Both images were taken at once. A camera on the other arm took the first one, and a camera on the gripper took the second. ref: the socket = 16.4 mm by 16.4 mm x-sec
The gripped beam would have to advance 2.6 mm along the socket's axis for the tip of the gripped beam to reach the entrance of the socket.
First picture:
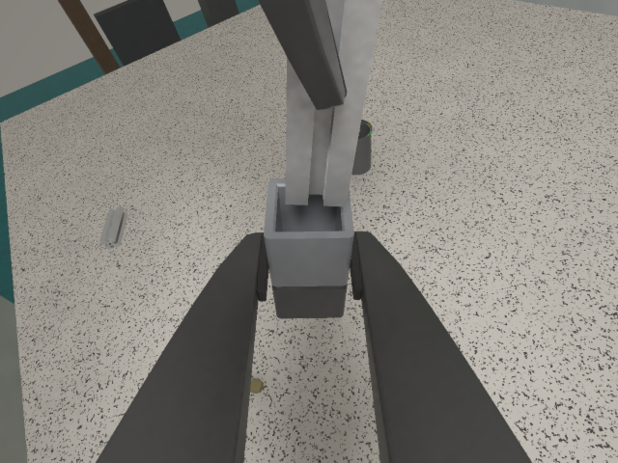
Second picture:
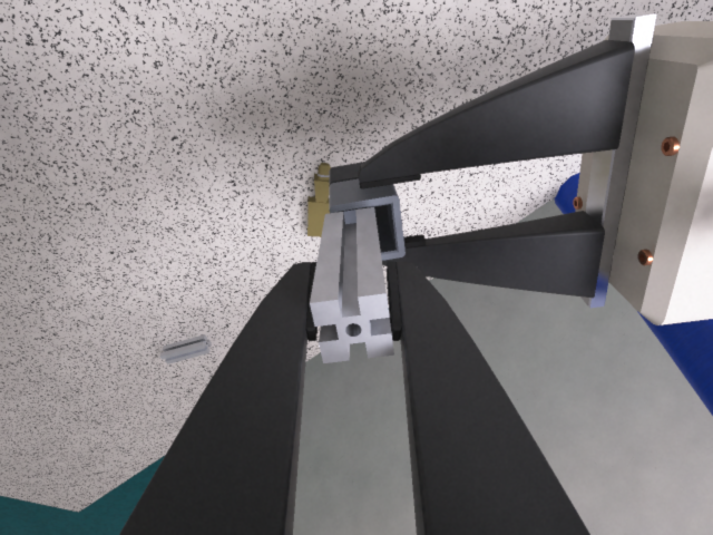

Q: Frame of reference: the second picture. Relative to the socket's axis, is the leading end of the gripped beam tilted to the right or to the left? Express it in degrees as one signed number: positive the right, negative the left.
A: 2
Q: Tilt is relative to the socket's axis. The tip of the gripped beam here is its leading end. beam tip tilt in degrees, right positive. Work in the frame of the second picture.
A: 2
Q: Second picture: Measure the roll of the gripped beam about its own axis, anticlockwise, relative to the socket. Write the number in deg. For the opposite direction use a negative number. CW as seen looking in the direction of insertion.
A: -1
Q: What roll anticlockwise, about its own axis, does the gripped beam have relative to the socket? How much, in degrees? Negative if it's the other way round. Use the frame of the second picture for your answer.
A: -1
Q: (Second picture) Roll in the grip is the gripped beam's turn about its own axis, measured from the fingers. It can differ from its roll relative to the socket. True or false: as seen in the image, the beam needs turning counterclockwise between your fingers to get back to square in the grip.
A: False
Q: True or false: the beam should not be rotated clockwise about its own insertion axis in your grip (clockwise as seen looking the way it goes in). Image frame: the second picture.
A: False
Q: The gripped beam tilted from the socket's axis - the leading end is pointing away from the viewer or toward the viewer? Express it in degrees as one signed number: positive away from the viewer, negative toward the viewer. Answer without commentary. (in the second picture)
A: 4
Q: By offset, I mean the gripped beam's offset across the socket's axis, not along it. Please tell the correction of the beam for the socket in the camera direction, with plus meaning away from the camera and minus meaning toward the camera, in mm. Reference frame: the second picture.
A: +2 mm
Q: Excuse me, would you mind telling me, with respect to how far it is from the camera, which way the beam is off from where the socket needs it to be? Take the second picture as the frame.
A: Too near the camera
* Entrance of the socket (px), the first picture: [308, 205]
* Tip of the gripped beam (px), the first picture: [315, 186]
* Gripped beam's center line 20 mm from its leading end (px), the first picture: [321, 115]
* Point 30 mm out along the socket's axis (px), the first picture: [307, 97]
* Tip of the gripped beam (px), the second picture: [353, 233]
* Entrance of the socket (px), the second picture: [368, 232]
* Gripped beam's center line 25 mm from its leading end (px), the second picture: [353, 270]
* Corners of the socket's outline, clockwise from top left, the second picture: [338, 213], [391, 204], [396, 250], [347, 258]
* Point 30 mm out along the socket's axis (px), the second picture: [377, 283]
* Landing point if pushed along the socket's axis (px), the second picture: [352, 229]
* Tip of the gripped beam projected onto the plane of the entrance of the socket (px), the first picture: [315, 193]
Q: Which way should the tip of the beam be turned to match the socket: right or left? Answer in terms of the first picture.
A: Right
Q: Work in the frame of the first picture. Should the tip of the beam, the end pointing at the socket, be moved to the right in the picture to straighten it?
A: Yes
